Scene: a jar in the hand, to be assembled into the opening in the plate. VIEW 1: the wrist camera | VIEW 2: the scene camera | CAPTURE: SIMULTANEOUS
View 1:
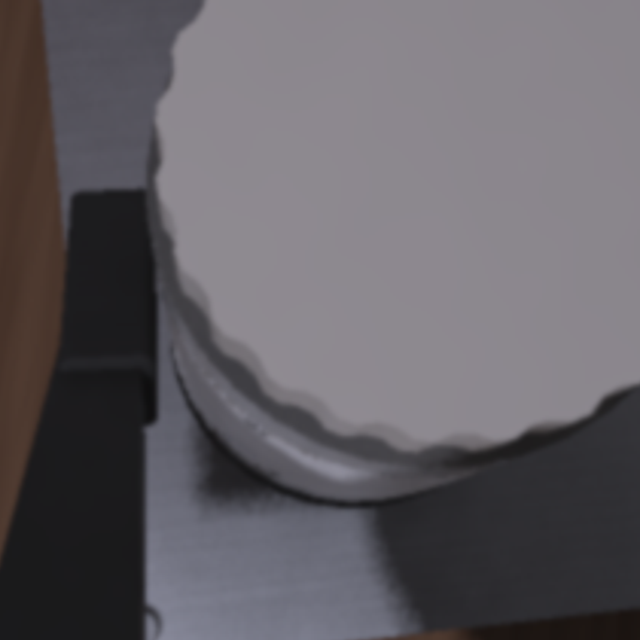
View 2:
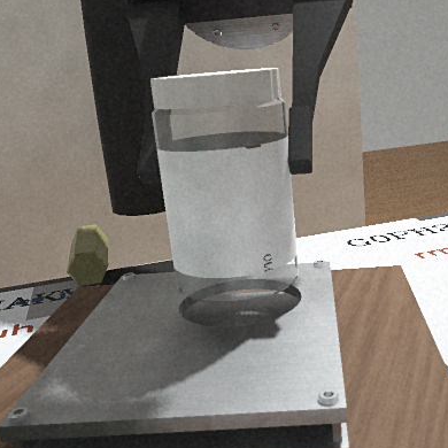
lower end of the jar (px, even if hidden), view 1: (354, 315)
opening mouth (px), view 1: (349, 326)
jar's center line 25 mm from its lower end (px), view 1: (371, 285)
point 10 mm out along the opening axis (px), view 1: (355, 316)
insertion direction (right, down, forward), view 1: [0.00, 0.19, 0.98]
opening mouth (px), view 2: (240, 300)
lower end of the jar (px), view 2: (238, 281)
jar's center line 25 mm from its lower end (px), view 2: (232, 230)
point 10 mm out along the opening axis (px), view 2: (238, 281)
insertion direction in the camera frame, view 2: [0.08, 0.95, 0.30]
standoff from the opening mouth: 10.0 mm
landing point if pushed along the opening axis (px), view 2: (240, 300)
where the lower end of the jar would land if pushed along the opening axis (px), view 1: (348, 325)

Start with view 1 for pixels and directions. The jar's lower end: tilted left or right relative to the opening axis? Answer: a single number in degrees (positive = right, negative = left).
0
